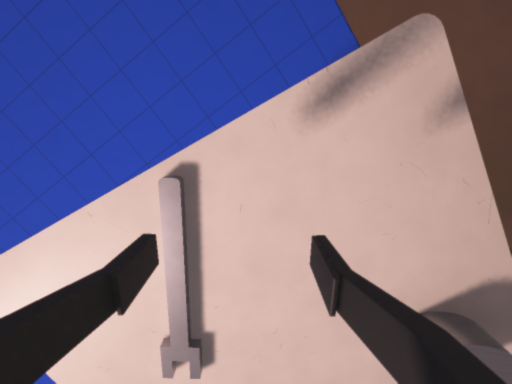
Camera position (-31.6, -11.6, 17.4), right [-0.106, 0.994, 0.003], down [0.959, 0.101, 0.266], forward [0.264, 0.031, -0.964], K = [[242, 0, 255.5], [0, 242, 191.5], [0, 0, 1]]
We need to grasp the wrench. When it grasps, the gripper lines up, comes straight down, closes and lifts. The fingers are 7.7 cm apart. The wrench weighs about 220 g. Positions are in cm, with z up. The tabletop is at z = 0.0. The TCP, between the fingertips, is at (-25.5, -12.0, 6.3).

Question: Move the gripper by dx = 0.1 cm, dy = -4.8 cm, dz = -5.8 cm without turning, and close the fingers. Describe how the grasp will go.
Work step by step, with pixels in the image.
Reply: Open fingertips: (122, 204) and (227, 205)
Their height above the table: 0.5 cm
Way in: clear.
The fingers overlap it by 0.4 cm from their tips.
Width at the pads: 1.5 cm
Once gripped, the pads press on it head-on.
Weight: about 220 g
Center of mass: (178, 296), 7.9 cm horizontally from the middle of where it's gripped
The pads can hold that.
Answer: It's held firmly, and lifts cleanly.
